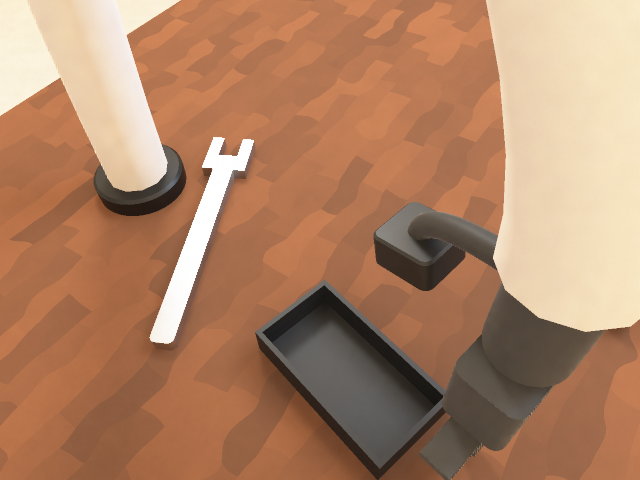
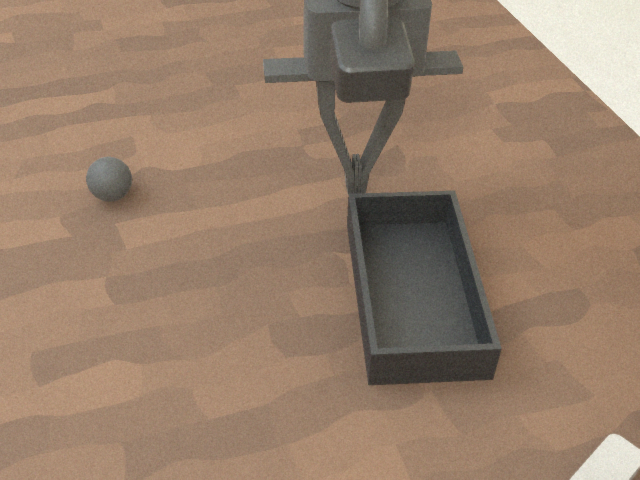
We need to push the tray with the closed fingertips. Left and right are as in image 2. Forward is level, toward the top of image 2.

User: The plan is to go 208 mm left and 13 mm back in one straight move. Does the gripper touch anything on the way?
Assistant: Yes
